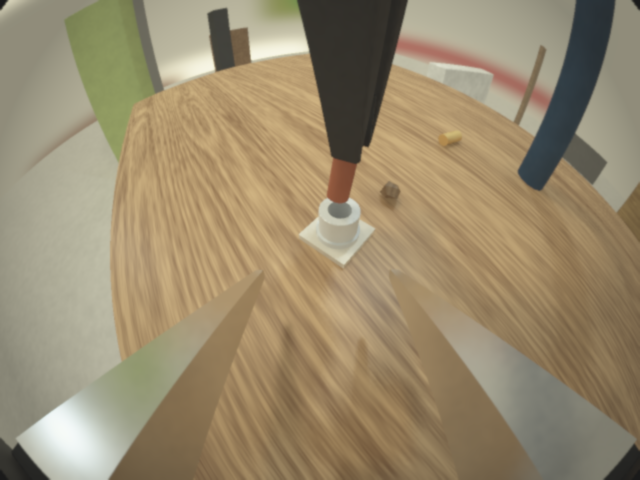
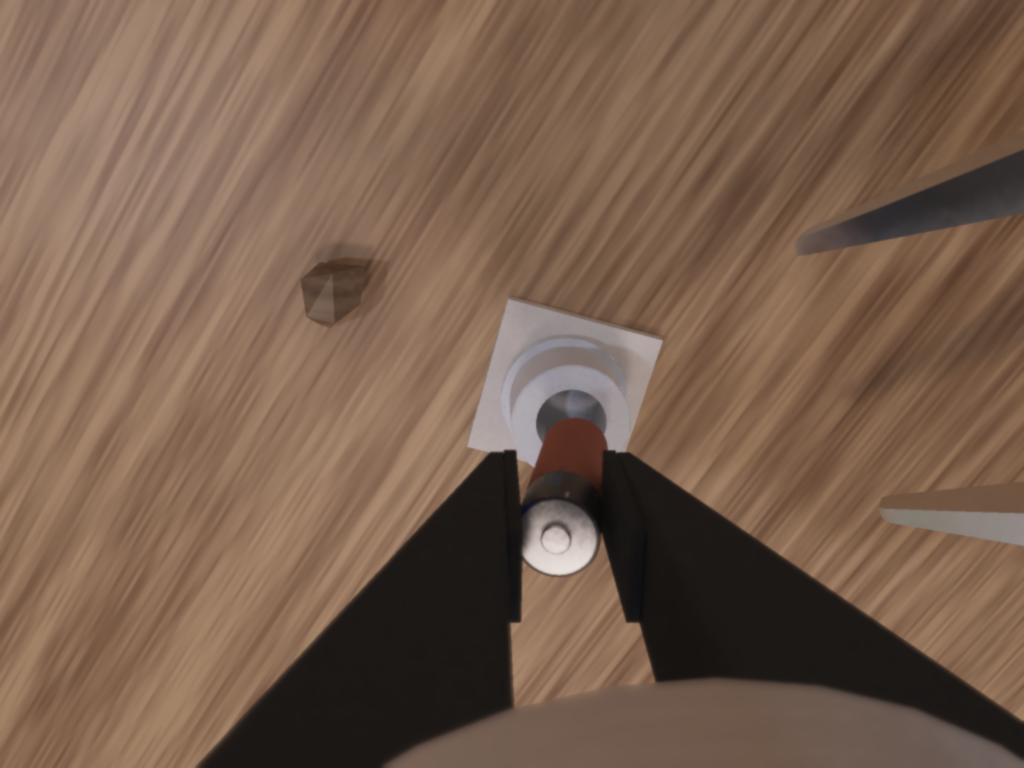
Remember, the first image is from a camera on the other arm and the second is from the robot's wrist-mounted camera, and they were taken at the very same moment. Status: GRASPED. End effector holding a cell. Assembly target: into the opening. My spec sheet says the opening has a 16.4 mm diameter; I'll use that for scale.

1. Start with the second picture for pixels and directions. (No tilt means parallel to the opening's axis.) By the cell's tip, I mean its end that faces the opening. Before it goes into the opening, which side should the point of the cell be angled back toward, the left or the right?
It should be angled back toward the left.

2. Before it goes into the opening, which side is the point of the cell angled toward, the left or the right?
It's angled toward the right.

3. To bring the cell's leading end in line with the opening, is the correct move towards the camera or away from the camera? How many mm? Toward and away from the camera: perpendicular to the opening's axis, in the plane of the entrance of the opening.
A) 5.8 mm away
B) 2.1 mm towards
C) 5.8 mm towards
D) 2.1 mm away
B

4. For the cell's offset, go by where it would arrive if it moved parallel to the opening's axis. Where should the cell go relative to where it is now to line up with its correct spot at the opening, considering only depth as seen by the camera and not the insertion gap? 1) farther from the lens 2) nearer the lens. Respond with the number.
2

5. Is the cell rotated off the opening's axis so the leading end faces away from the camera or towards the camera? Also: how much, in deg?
Away, 6 degrees

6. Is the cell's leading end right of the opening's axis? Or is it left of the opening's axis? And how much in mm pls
Left, 0.6 mm
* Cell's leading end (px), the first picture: (337, 196)
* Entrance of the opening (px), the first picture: (339, 209)
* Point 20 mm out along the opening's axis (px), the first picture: (341, 186)
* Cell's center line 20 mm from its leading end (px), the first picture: (343, 169)
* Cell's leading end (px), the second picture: (575, 448)
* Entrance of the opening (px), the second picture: (571, 423)
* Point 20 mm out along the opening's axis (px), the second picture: (579, 454)
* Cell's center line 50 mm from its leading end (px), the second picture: (556, 537)
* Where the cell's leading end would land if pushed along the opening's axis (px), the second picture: (570, 432)
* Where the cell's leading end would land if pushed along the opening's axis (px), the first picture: (336, 208)

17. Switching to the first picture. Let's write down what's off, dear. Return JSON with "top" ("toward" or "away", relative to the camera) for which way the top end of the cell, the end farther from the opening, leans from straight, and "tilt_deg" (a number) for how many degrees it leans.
{"top": "away", "tilt_deg": 8}

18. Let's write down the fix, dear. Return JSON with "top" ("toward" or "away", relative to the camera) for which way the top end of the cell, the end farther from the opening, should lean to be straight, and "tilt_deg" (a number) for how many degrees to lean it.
{"top": "toward", "tilt_deg": 8}

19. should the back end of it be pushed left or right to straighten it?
left

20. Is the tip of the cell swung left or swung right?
It's swung left.
